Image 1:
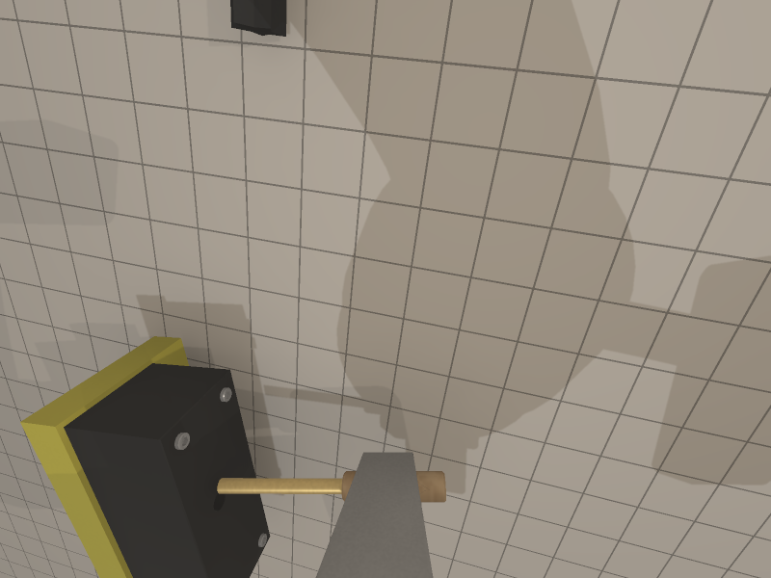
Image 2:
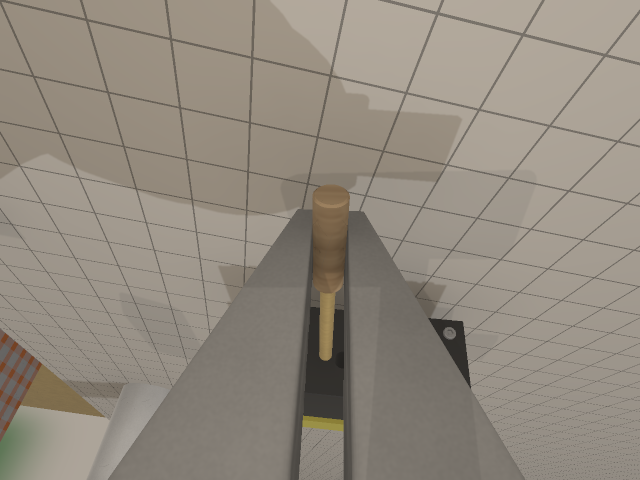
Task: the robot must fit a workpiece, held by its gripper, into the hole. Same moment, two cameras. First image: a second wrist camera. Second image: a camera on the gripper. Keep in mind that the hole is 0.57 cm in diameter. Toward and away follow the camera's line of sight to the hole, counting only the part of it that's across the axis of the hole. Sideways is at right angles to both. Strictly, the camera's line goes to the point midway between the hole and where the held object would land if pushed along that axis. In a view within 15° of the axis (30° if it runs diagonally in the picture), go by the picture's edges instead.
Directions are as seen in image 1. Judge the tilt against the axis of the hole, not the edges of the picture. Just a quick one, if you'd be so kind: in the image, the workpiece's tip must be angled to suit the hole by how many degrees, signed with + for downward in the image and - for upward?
-7°
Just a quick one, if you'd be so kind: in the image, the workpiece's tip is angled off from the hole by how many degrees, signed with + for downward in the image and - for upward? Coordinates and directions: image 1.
+7°
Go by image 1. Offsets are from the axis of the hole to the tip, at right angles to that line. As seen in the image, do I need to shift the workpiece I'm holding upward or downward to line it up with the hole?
downward
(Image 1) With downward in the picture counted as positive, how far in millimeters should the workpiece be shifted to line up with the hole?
+4.0 mm
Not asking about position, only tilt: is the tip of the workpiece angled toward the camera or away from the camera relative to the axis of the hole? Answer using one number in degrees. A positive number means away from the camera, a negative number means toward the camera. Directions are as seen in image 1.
-5
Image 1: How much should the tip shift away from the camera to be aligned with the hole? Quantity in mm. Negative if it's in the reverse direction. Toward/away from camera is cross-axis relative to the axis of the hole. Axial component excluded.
+4.4
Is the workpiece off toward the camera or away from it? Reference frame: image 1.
toward
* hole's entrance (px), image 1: (219, 500)
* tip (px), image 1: (220, 485)
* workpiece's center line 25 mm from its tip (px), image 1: (301, 486)
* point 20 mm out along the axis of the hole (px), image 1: (279, 510)
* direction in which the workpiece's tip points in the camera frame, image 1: [-1.00, 0.04, 0.08]
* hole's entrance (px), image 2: (342, 359)
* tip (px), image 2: (325, 354)
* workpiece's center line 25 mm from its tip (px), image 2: (327, 310)
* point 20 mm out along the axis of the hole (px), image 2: (346, 335)
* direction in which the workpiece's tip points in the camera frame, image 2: [-0.02, 0.71, 0.70]
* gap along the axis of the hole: 1.4 mm
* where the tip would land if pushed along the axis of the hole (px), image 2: (325, 356)
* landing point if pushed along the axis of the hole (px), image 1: (216, 485)
